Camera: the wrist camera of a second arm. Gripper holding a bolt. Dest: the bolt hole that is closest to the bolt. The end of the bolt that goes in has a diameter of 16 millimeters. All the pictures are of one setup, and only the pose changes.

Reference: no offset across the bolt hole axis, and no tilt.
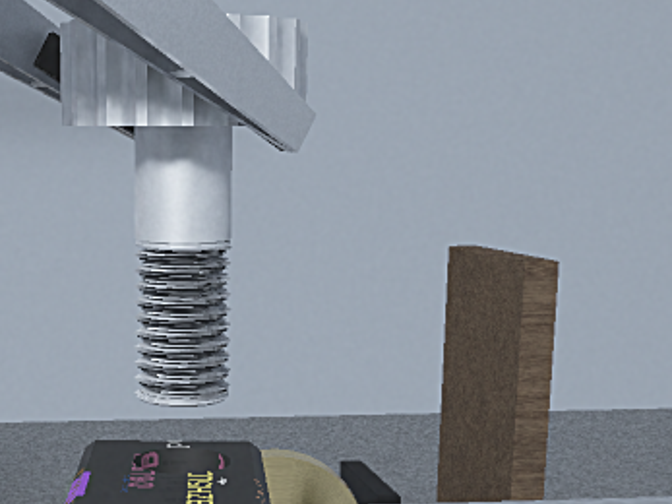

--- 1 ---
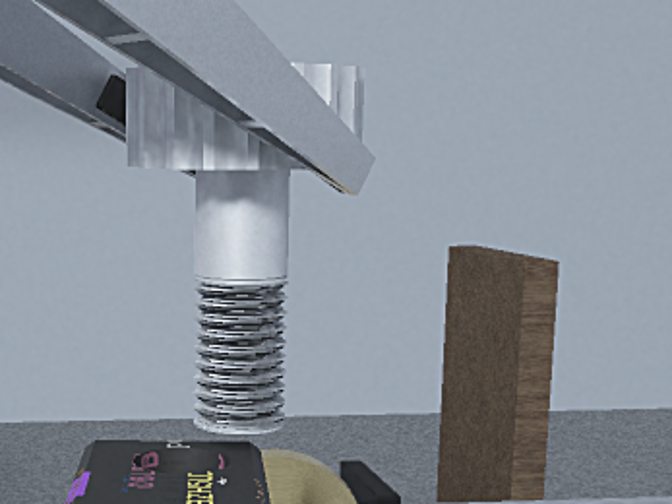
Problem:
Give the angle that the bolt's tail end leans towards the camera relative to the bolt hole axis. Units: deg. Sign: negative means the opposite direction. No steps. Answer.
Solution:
0
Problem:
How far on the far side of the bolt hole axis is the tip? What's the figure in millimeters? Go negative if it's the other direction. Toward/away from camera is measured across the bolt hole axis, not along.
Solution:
6.3
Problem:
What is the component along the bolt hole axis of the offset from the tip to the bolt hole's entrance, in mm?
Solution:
4.5

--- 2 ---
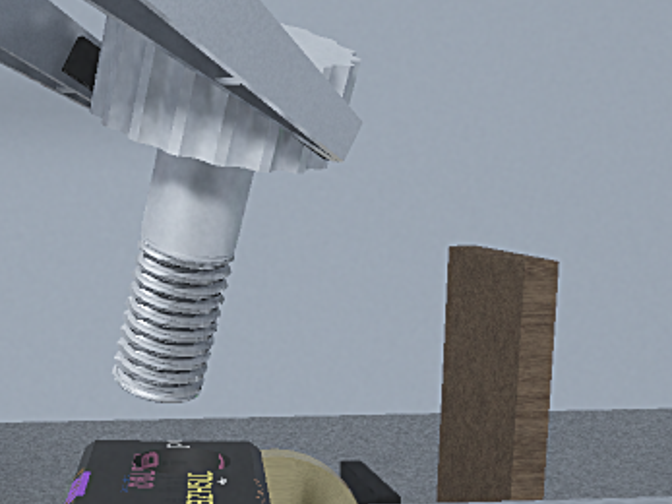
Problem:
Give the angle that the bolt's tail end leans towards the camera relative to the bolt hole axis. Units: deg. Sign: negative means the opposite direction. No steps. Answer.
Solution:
14
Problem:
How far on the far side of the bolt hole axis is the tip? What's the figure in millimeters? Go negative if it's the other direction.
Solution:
5.1
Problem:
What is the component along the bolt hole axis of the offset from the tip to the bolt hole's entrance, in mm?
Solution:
12.3

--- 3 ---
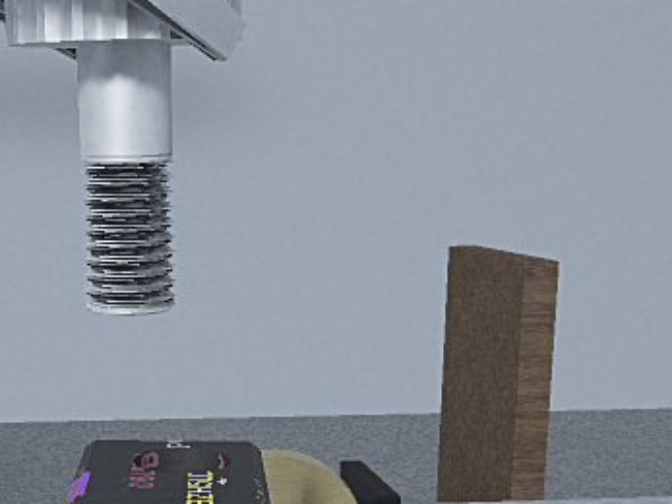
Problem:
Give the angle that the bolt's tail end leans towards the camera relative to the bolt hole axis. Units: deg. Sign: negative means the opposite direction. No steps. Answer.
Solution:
2
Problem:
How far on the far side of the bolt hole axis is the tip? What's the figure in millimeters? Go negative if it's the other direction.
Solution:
11.9
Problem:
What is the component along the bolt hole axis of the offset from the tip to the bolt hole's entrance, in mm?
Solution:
24.1

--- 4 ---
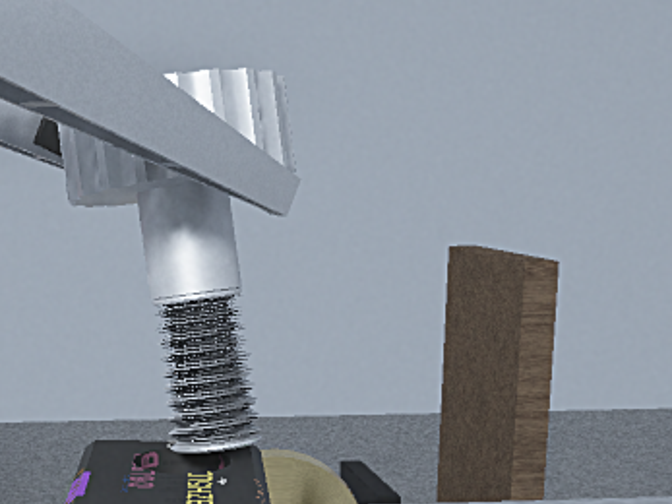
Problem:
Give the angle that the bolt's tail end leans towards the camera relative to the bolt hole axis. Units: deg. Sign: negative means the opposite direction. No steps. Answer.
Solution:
-8
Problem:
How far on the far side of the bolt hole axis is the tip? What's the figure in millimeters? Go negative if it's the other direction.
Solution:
3.5
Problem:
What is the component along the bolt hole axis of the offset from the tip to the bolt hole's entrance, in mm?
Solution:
1.6

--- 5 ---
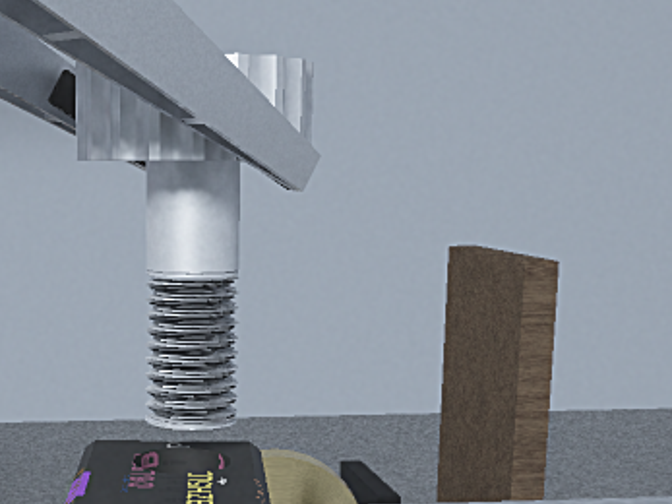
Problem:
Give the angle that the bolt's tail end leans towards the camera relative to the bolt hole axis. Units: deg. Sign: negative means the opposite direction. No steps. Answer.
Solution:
-2
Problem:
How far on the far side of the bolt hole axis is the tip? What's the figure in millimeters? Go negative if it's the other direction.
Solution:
4.8
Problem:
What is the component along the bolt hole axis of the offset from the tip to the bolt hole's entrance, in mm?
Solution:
5.4

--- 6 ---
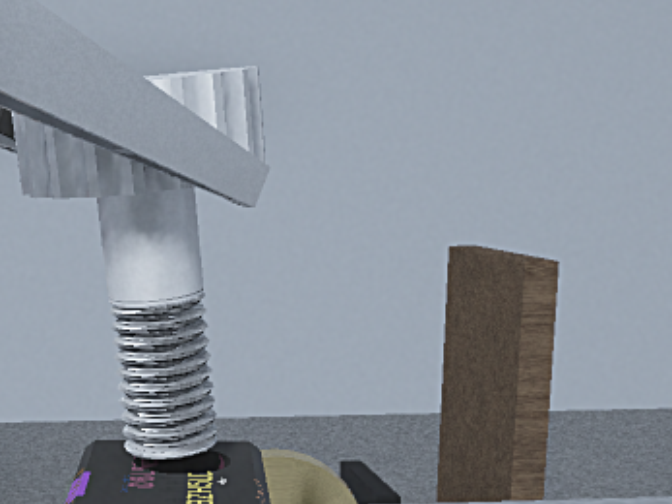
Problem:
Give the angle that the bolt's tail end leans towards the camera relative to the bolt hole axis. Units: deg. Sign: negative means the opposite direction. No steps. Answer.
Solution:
3
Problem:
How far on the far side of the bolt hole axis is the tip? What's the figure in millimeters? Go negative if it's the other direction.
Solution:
-1.0
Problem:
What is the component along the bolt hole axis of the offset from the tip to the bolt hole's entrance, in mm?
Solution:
2.9

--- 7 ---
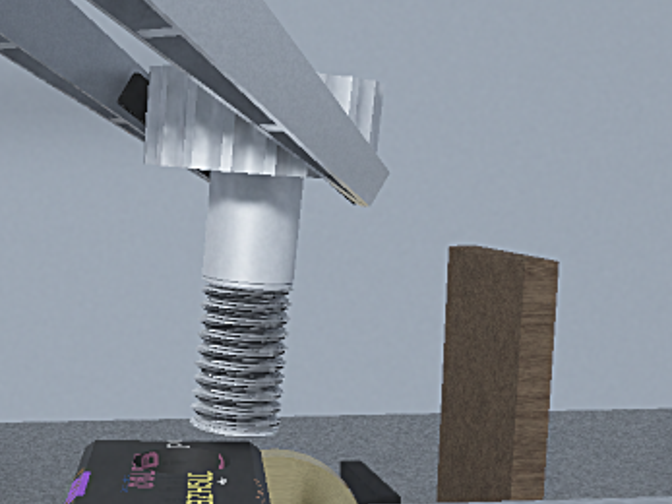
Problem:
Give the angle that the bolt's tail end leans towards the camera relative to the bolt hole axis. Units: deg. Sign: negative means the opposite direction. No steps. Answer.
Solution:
-1
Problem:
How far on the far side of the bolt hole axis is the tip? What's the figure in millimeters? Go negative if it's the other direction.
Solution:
8.4
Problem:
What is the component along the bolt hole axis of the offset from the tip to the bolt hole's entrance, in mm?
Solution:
3.7
